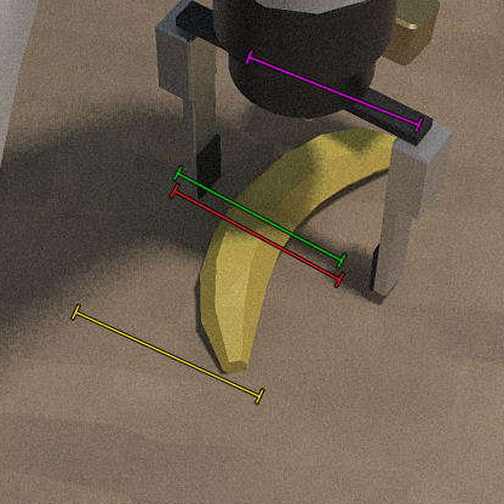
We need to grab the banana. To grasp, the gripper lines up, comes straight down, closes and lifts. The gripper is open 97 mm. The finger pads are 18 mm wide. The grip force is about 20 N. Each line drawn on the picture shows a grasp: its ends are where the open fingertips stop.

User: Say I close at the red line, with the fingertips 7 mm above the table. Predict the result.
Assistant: It's held firmly, and lifts cleanly.
